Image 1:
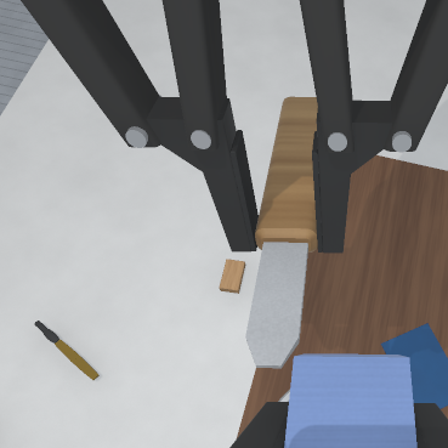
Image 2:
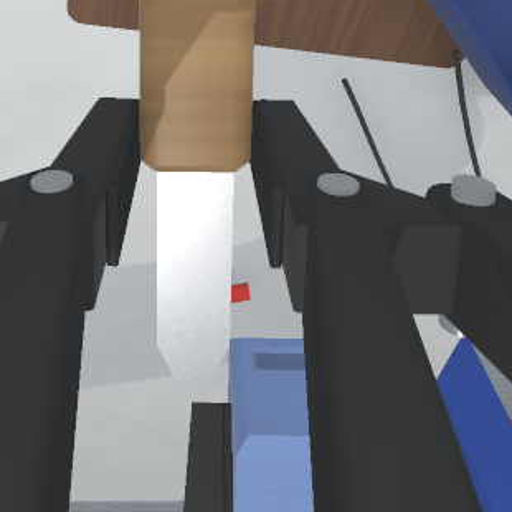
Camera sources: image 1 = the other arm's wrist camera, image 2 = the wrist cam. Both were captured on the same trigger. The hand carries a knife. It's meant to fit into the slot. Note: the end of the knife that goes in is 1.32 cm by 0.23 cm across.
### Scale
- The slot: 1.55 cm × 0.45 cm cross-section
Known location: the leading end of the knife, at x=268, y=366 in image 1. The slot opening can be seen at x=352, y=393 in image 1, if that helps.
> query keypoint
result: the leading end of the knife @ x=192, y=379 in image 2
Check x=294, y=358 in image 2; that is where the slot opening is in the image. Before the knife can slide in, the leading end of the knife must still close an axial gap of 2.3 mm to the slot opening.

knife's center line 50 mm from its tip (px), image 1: x=288, y=228
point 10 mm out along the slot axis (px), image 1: x=352, y=359
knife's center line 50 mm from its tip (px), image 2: x=195, y=124
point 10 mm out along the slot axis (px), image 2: x=297, y=314
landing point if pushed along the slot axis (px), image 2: x=192, y=390
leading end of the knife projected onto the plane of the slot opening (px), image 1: x=267, y=375

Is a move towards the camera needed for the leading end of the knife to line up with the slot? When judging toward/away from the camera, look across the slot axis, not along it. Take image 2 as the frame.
no
